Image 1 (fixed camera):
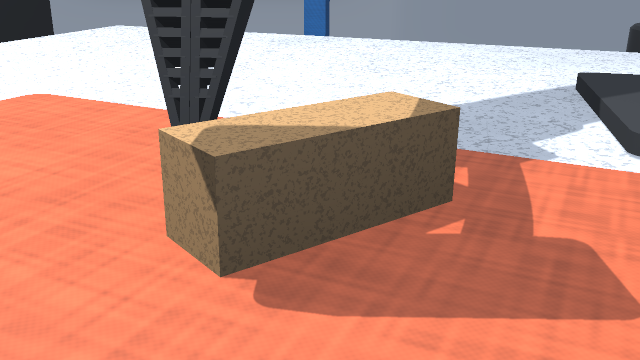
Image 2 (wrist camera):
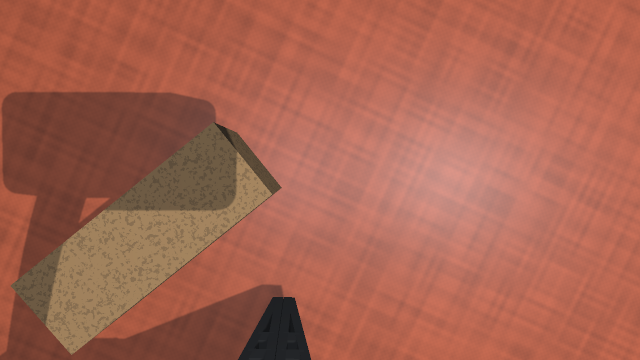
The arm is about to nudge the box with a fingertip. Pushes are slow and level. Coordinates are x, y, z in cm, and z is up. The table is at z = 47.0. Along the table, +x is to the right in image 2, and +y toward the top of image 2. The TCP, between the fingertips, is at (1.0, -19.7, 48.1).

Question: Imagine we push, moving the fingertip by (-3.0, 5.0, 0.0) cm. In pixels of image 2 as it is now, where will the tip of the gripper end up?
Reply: (206, 181)

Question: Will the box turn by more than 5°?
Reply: Yes

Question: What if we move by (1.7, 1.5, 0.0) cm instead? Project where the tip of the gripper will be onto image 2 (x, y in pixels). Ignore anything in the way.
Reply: (327, 269)

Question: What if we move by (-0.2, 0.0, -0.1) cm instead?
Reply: (278, 304)

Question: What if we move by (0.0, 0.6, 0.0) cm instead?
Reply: (283, 289)
